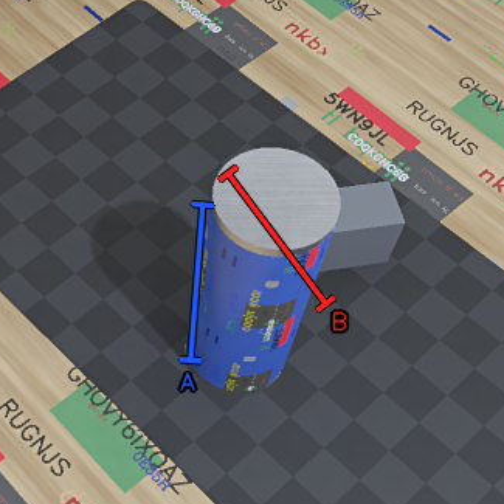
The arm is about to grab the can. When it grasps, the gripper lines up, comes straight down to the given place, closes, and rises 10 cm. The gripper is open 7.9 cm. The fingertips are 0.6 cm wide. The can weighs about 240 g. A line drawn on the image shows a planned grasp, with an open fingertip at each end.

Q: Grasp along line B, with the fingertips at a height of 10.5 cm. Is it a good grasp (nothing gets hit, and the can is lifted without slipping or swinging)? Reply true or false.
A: true
